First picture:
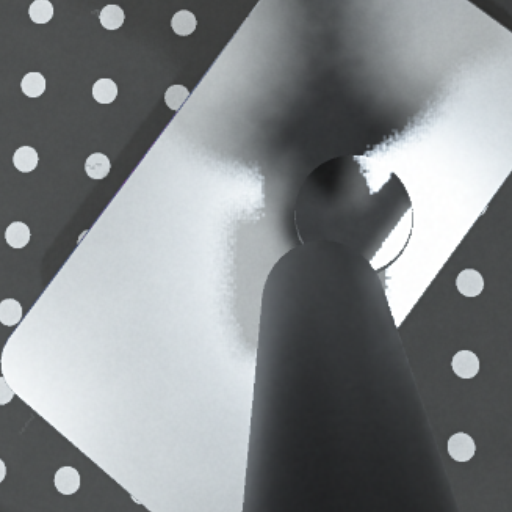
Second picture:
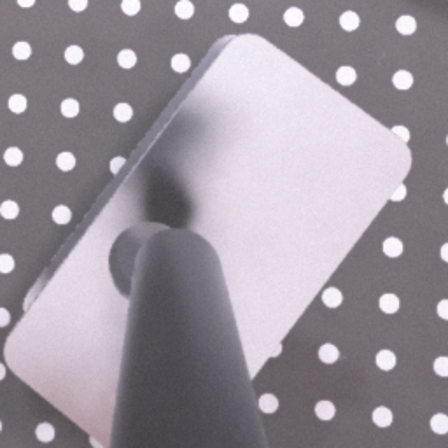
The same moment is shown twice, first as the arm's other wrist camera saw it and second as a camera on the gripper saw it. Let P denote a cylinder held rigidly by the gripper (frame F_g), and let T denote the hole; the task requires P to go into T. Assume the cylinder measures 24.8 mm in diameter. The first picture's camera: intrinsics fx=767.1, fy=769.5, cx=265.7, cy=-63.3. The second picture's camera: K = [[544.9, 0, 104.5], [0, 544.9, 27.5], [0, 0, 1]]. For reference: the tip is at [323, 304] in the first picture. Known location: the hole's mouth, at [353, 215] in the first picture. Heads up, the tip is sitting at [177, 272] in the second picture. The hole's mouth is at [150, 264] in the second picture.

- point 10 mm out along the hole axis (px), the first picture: [355, 227]
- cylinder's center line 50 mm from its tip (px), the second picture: [184, 382]
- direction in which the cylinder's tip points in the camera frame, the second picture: [0.11, 0.03, 0.99]
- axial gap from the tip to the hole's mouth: 29.7 mm
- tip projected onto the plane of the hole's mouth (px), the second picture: [172, 235]
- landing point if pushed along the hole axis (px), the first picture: [323, 257]

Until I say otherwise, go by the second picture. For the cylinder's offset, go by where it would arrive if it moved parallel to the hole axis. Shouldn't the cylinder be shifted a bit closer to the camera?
No

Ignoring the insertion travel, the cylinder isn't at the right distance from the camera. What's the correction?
Move it farther from the camera.

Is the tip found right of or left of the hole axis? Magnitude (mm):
right, 8.2 mm

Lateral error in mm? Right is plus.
8.2 mm

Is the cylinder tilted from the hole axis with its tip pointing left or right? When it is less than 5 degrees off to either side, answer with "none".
none

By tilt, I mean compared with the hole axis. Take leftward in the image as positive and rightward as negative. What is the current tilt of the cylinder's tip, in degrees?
-2°

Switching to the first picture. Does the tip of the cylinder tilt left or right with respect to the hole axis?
left

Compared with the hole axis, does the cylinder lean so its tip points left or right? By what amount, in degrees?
left, 2 degrees

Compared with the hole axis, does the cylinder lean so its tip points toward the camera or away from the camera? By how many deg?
0 degrees
